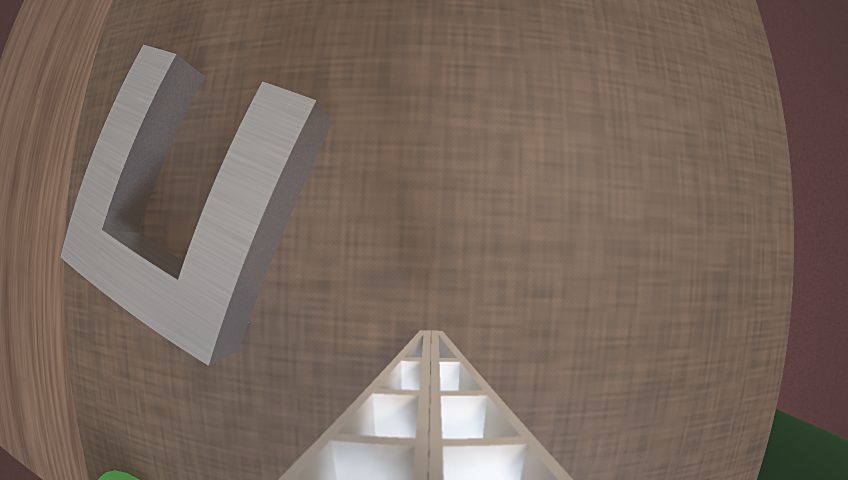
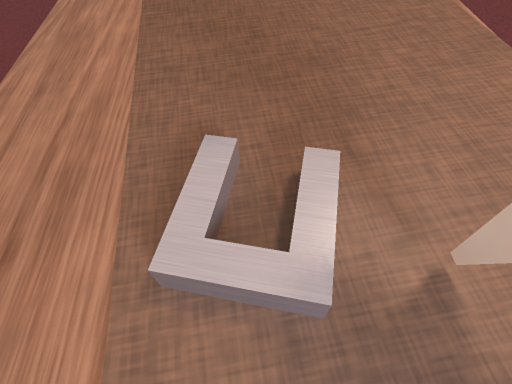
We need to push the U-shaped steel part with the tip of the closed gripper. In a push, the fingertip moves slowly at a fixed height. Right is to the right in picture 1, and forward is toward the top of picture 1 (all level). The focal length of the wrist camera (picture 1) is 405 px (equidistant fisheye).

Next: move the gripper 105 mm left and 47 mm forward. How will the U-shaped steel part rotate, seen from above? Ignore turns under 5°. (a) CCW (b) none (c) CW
b

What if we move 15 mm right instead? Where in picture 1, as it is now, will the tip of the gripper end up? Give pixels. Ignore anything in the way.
(473, 339)
